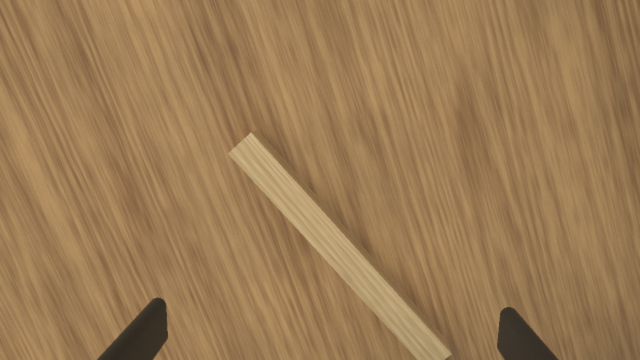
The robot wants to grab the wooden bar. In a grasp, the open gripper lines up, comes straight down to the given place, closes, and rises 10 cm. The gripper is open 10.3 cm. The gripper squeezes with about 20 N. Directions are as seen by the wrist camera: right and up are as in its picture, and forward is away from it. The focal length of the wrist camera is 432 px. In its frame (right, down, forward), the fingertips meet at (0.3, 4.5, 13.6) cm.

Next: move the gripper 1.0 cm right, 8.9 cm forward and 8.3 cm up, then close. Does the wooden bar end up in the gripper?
No.
